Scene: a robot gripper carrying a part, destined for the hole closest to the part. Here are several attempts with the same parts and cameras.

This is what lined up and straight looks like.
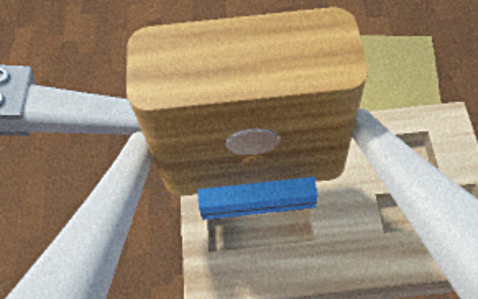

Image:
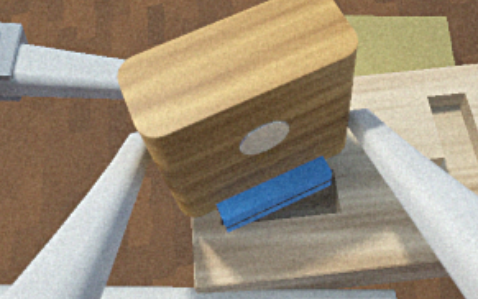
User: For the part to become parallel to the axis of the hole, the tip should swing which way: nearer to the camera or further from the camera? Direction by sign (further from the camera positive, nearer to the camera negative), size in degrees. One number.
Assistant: 0.0

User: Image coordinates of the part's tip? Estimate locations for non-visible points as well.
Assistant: [257, 163]

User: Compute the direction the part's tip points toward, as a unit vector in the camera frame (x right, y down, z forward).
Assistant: [0.09, 0.52, 0.85]
